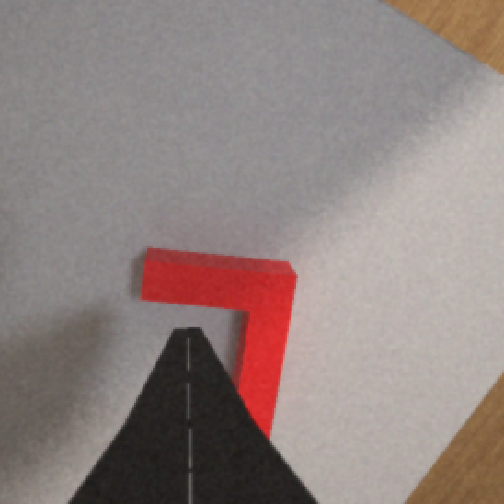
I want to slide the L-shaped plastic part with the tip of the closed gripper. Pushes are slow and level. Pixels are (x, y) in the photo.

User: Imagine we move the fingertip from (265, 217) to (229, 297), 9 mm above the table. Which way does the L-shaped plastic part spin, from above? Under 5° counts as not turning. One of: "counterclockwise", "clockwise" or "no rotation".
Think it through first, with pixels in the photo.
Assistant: In the photo, it goes mostly down.
The center of mass is at (237, 324).
The push's line passes left of the center of mass.
Pushing down, left of the center of mass, turns it counterclockwise.
Answer: counterclockwise
